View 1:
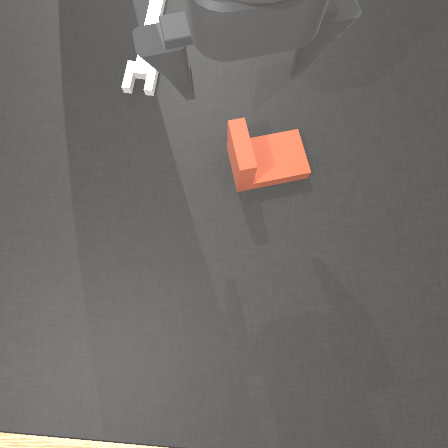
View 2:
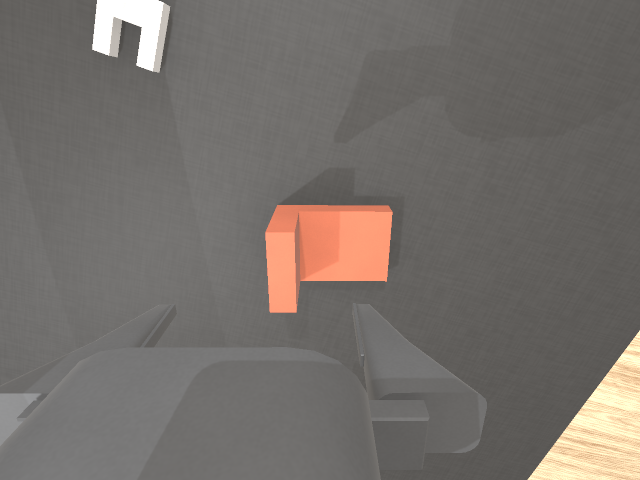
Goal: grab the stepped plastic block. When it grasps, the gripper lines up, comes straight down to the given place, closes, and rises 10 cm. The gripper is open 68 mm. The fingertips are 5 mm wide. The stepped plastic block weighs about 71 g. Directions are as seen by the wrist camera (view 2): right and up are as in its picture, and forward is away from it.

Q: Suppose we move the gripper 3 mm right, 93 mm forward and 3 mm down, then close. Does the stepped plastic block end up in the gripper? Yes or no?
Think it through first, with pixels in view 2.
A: Open fingertips: (238, 285) and (343, 284)
Their height above the table: 22 mm
Way in: clear.
The fingers overlap it by 30 mm from their tips.
Width at the pads: 14 mm
Once gripped, the pads press on it head-on.
Weight: about 71 g
Center of mass: (316, 248), 30 mm horizontally from the middle of where it's gripped
The pads can hold that.
Answer: Yes

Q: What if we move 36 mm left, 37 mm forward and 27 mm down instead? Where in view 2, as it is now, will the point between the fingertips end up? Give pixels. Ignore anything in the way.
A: (202, 349)

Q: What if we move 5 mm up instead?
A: (264, 294)

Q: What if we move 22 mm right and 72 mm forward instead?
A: (320, 284)

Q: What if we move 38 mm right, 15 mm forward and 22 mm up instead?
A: (359, 250)
